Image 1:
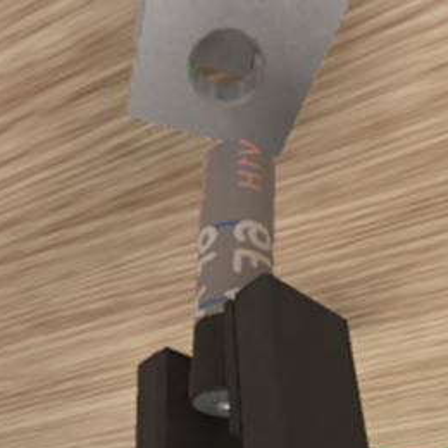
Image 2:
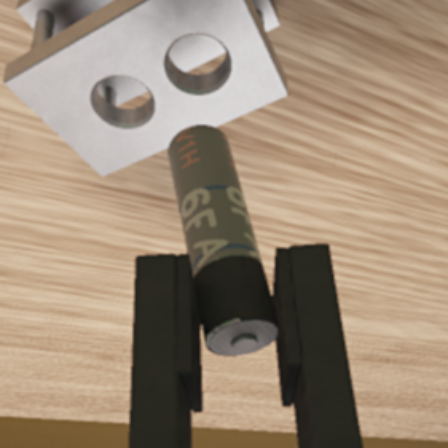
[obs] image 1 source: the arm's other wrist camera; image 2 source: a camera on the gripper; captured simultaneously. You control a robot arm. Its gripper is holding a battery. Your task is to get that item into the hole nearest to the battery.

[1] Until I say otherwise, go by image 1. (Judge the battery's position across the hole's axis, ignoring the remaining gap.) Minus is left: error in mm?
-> 2 mm
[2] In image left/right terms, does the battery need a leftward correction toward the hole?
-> Yes
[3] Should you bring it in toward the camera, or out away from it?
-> In toward the camera
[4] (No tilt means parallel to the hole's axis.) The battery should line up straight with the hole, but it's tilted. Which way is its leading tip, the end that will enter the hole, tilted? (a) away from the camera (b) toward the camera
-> b
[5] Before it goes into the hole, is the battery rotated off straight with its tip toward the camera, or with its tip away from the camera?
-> It's rotated with its tip toward the camera.
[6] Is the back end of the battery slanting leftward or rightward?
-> It slants leftward.
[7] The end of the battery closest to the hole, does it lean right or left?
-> It leans right.
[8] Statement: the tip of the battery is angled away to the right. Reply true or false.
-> true
